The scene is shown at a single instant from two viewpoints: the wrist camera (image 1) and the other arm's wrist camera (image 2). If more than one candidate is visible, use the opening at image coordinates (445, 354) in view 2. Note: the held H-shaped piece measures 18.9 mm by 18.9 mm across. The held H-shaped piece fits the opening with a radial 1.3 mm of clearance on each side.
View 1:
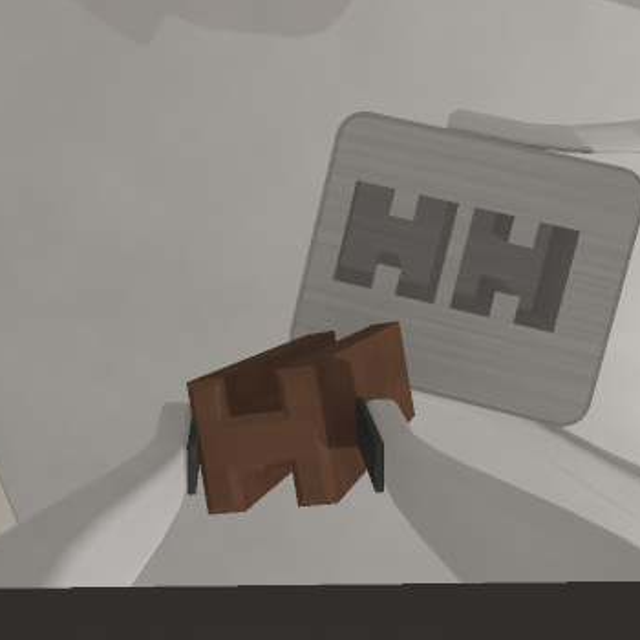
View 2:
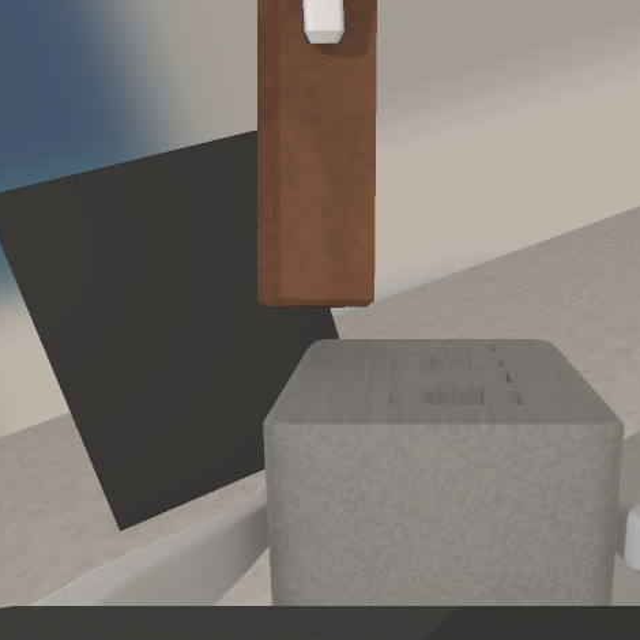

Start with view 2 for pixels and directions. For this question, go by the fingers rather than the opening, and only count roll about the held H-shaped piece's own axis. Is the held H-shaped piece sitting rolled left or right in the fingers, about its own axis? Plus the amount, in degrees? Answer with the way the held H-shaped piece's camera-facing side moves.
Right, 9°

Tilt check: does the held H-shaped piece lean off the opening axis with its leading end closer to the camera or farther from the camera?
Closer

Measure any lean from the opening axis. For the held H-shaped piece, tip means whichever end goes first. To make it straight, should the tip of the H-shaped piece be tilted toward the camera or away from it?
The tip should be tilted 11° away from the camera.

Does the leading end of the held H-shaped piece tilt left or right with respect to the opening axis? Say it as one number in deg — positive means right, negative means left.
-1

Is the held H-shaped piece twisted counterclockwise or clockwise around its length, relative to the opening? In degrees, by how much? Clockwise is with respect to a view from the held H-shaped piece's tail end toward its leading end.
Counterclockwise, 24°

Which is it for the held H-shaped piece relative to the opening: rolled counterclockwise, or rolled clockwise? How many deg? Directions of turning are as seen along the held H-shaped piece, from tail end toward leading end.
Counterclockwise, 24°

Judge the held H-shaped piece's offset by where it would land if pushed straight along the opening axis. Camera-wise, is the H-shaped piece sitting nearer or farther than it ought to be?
farther

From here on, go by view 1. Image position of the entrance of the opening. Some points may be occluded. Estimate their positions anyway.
(395, 242)

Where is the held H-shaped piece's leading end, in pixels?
(361, 373)

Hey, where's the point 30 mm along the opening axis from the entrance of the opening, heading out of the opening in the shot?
(396, 253)

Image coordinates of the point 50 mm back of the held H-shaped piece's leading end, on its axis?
(295, 417)

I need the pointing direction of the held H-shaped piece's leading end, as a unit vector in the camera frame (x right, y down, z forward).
[0.32, -0.03, 0.95]

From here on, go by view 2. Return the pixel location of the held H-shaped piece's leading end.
(314, 306)

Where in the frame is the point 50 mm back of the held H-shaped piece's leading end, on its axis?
(315, 54)

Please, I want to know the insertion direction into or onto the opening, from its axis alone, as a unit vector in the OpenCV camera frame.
[0.00, 0.97, 0.24]

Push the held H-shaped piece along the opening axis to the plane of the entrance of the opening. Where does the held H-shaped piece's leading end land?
(315, 354)

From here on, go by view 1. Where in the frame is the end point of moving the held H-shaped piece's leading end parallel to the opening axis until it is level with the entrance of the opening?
(363, 364)
